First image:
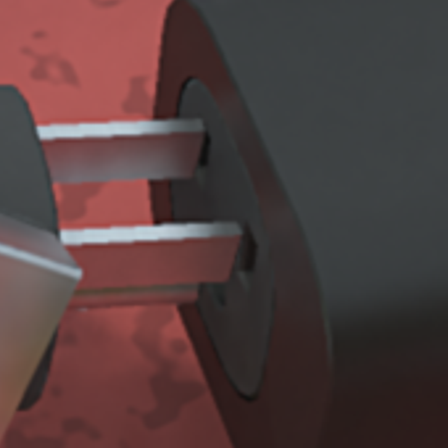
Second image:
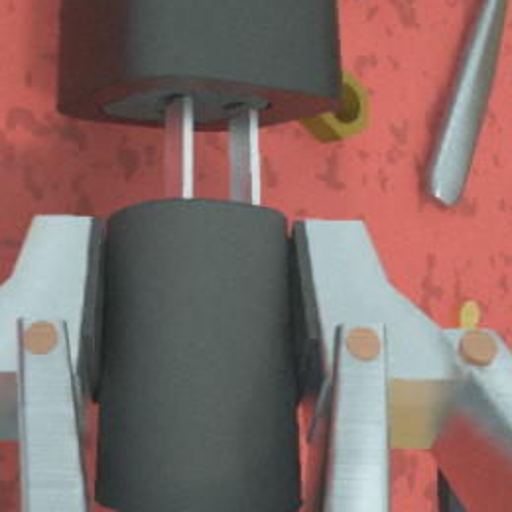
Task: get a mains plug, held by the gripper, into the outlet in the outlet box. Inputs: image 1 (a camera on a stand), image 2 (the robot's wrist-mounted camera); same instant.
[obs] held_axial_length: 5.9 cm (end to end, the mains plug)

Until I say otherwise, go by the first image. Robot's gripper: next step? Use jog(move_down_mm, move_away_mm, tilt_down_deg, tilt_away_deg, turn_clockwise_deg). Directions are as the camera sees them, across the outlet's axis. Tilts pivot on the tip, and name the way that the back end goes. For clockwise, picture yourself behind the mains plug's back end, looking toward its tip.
jog(0.5, 2.4, 8, 3, 3)
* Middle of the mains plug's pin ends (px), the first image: (207, 235)
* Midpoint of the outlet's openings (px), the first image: (219, 239)
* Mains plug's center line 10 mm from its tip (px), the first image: (103, 241)
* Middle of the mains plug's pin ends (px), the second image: (195, 115)
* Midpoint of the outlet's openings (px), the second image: (184, 107)
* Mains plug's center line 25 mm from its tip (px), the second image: (196, 263)
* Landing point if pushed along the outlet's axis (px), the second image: (195, 106)
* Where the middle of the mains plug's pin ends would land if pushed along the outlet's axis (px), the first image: (224, 232)
